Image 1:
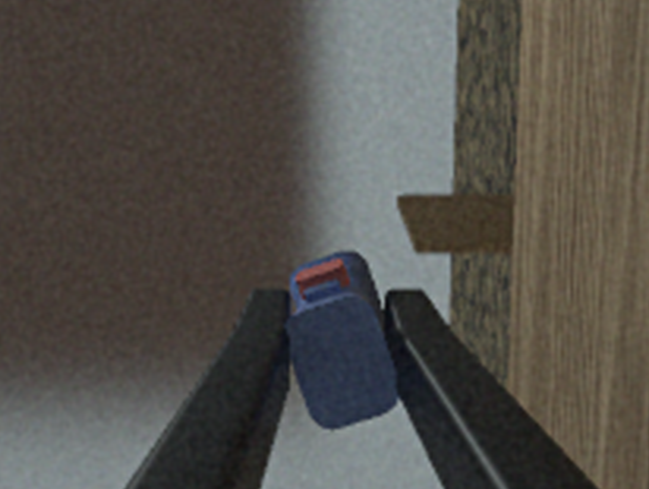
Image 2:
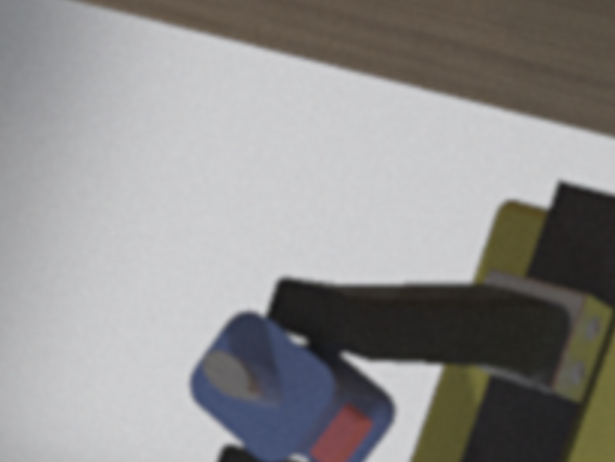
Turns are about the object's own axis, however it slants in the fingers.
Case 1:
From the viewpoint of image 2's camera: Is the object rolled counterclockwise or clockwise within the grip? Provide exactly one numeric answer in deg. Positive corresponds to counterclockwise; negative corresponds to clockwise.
-19
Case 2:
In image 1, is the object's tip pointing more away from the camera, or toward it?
Away
